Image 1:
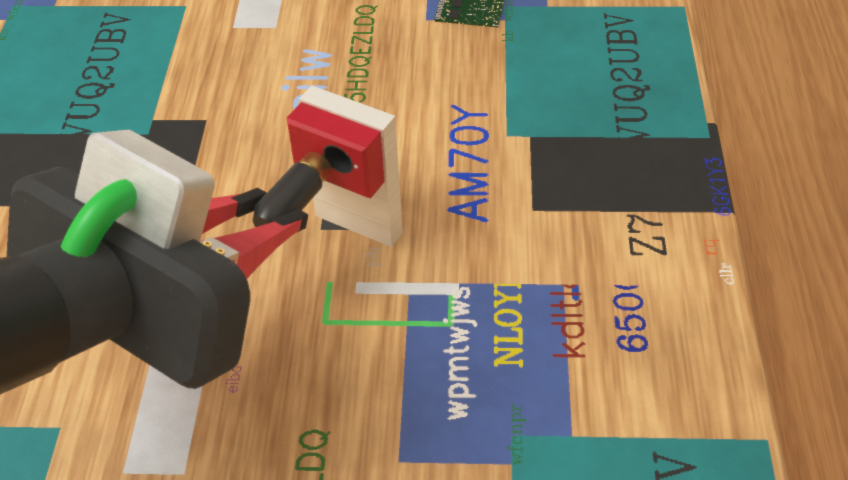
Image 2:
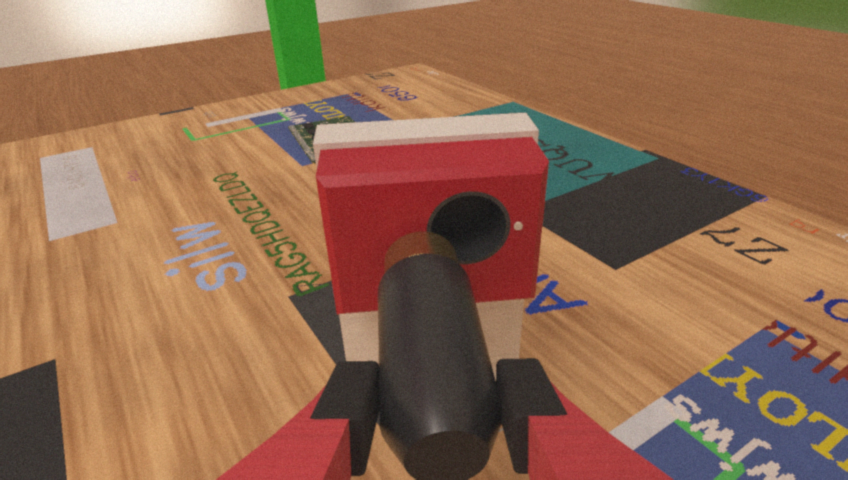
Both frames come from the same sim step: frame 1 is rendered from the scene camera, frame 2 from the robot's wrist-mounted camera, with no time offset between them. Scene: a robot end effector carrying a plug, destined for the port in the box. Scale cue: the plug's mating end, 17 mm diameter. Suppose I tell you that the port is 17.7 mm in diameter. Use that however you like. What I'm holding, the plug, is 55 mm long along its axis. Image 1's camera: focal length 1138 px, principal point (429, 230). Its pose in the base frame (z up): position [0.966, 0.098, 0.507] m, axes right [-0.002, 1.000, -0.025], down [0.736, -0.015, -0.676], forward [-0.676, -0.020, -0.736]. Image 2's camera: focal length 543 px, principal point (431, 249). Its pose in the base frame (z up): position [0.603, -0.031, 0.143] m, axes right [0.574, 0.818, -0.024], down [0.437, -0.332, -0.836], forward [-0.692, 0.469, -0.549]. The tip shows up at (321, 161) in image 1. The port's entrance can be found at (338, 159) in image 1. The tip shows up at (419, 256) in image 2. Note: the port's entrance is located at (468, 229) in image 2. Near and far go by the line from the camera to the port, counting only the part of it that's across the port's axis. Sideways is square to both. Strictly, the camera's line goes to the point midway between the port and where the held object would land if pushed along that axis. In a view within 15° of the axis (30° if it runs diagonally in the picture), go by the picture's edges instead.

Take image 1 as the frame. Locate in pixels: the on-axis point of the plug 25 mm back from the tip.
(295, 189)

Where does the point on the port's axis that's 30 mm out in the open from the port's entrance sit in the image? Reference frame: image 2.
(493, 311)

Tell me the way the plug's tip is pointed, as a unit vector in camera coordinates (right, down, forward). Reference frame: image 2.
[-0.09, -0.54, 0.83]

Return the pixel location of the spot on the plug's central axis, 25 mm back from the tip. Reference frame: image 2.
(429, 326)

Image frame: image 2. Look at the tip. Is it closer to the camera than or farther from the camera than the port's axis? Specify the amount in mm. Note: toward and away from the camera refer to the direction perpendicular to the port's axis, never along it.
4.4 mm farther

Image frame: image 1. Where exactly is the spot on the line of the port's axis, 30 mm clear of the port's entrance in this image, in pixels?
(307, 194)

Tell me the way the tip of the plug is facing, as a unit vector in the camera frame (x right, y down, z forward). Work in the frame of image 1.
[0.50, -0.65, 0.58]

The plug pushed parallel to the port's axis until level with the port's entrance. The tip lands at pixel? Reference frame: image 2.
(419, 256)

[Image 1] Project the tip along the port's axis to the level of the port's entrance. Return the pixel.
(321, 161)

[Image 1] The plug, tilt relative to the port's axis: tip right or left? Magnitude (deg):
0 deg
